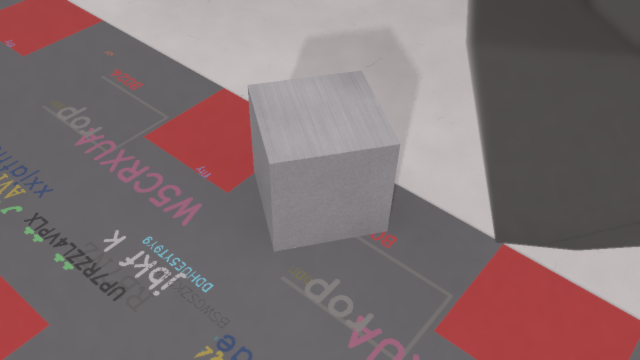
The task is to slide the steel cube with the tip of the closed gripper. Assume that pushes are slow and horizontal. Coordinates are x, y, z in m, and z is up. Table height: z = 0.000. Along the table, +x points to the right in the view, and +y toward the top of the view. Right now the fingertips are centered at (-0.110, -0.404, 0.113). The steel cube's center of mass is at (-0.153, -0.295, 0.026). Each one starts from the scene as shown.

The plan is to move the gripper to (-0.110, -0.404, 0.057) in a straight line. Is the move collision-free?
Yes

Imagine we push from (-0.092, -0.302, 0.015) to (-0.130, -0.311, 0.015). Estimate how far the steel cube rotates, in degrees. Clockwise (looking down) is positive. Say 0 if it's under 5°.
30

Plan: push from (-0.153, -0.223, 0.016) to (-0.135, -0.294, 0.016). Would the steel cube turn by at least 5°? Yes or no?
Yes

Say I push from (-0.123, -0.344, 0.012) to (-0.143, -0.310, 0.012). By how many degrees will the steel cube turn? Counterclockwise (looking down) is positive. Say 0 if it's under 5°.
0
